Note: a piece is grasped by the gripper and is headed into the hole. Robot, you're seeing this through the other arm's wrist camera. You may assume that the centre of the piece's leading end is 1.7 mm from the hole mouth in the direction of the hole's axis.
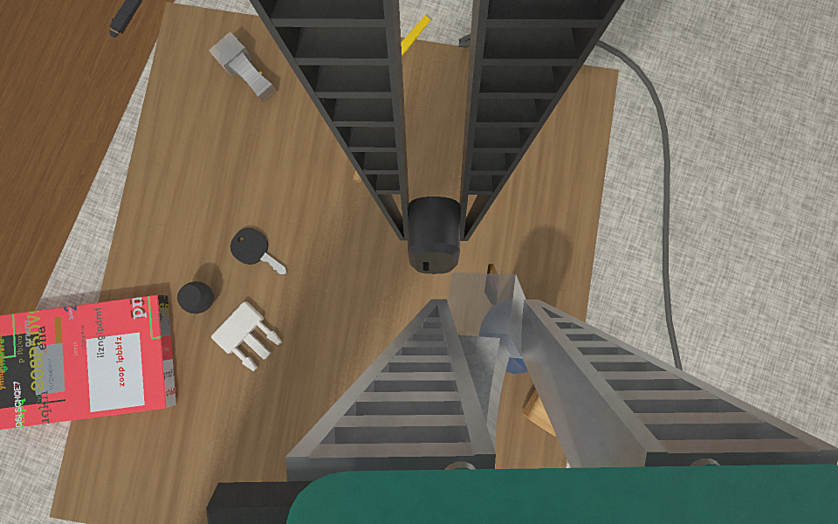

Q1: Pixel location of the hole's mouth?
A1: [425, 266]
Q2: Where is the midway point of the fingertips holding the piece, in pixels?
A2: [483, 326]
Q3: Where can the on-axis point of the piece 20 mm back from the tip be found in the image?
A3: [485, 333]
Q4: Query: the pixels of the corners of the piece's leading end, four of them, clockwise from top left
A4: [488, 263], [493, 263], [499, 277], [494, 277]
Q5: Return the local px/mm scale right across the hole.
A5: 3.2
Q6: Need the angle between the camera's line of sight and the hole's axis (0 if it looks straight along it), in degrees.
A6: 75
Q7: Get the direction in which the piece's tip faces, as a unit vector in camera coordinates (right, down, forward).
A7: [0.18, -0.90, 0.40]
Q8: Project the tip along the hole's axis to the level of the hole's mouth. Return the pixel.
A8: [494, 265]
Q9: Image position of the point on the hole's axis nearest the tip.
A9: [425, 272]
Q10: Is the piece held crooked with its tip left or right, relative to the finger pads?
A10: Right
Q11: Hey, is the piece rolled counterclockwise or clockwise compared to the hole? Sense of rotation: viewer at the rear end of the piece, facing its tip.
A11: Counterclockwise
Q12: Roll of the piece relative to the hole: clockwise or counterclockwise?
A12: Counterclockwise
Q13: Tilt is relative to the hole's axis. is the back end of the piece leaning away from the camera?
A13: no
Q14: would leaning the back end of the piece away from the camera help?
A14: yes
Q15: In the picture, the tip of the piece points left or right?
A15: right
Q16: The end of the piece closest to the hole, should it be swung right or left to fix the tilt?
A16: It should be swung left.
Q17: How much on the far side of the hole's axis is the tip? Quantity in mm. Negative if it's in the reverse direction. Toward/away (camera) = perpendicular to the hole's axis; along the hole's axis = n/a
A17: -1.1
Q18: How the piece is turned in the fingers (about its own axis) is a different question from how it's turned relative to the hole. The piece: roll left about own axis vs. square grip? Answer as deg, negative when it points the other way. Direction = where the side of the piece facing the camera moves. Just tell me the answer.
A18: 22
